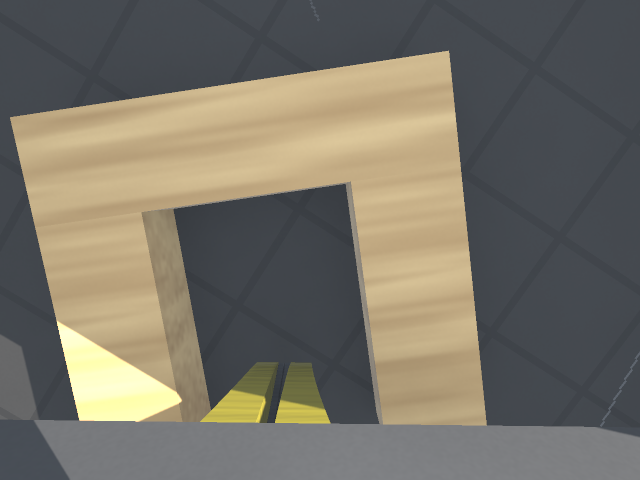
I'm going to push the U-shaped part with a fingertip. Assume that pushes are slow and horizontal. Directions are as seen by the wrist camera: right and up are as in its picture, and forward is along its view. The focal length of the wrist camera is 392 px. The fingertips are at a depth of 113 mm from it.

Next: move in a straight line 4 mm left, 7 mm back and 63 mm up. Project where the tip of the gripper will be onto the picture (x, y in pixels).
(266, 142)

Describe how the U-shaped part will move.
It slides along with almost no turn.
